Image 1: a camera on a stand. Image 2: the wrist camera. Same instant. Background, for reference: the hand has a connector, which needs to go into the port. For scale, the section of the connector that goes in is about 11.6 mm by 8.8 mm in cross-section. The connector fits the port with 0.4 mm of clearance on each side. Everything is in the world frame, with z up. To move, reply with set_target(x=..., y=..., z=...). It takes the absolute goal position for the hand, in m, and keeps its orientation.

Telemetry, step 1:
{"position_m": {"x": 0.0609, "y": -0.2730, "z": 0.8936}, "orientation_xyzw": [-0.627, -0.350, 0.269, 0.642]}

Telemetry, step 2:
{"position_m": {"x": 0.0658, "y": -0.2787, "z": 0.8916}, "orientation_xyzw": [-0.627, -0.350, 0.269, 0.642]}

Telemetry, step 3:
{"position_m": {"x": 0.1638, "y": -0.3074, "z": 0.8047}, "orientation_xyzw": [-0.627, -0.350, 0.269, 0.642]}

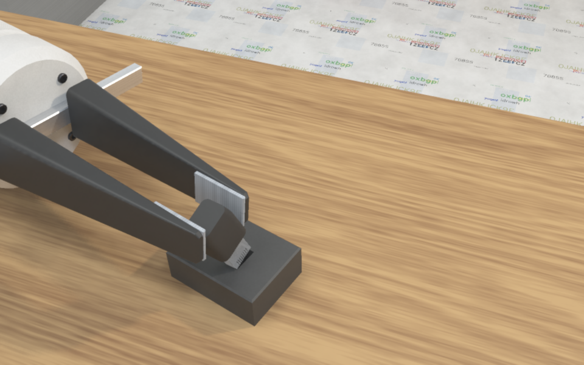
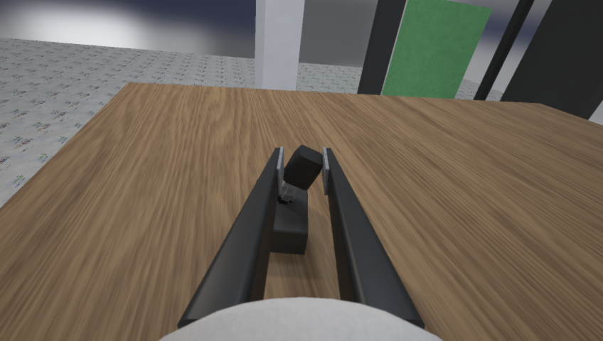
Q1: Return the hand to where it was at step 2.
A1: set_target(x=0.0658, y=-0.2787, z=0.8916)
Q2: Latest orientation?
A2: [-0.627, -0.350, 0.269, 0.642]
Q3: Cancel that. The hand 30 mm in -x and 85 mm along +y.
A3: set_target(x=0.1338, y=-0.2224, z=0.8047)
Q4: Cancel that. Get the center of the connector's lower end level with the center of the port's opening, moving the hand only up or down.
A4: set_target(x=0.1638, y=-0.3074, z=0.8023)
